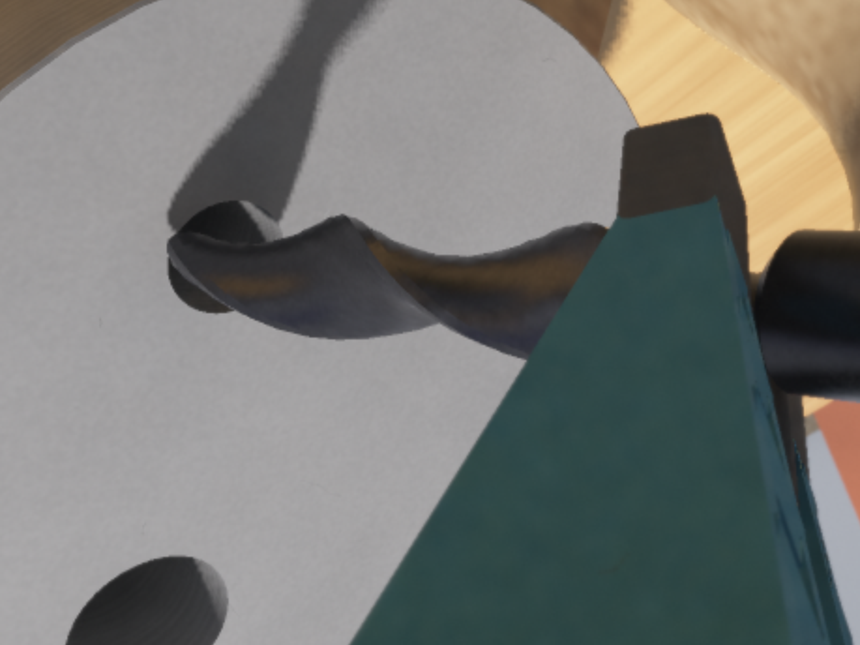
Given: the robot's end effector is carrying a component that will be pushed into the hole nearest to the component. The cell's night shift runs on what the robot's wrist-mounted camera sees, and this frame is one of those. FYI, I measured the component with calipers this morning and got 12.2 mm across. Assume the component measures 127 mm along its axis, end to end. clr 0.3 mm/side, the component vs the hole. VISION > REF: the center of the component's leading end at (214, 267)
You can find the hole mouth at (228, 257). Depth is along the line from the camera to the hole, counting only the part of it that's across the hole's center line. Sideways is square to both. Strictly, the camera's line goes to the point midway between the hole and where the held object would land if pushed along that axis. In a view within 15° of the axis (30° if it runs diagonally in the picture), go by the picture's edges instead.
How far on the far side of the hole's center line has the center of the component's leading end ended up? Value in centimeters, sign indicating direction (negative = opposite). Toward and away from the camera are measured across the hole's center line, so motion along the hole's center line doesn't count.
-0.2
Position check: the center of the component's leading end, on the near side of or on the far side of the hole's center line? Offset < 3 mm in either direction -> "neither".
neither
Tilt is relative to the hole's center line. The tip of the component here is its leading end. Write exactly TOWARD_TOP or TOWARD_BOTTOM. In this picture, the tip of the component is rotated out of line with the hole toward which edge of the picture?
TOWARD_BOTTOM
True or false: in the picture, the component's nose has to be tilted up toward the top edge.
True
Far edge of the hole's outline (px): (269, 287)
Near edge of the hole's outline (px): (183, 225)
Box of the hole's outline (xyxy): [167, 200, 284, 313]
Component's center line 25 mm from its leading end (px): (375, 279)
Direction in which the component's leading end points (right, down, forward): [-0.84, -0.03, 0.54]
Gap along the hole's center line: 0.2 cm
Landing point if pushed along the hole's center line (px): (205, 260)
